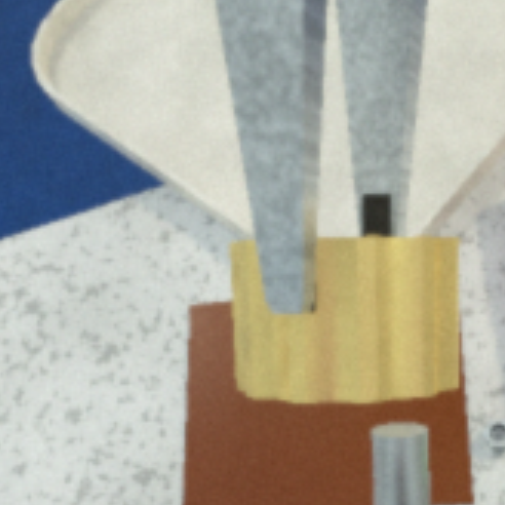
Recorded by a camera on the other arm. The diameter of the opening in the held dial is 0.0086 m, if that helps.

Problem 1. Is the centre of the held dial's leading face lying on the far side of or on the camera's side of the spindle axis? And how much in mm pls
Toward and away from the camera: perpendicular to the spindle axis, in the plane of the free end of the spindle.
Far side, 2.1 mm
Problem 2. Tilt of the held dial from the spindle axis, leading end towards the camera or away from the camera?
Towards
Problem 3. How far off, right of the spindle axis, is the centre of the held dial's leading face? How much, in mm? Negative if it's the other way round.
-7.3
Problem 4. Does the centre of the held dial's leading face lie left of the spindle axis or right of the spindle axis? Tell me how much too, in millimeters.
Left, 7.3 mm
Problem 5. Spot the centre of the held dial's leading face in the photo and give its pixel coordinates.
(348, 385)
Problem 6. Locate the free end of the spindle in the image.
(399, 429)
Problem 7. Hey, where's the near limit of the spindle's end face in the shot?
(400, 437)
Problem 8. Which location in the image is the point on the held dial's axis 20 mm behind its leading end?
(345, 247)
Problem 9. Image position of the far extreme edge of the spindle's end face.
(398, 423)
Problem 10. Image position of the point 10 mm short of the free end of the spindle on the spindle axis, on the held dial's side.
(397, 363)
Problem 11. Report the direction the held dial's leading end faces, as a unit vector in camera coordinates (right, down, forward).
[0.02, 0.98, 0.19]
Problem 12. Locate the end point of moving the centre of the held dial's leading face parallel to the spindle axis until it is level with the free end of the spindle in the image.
(350, 428)
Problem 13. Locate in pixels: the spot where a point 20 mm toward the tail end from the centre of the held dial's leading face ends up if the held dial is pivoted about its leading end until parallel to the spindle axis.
(341, 248)
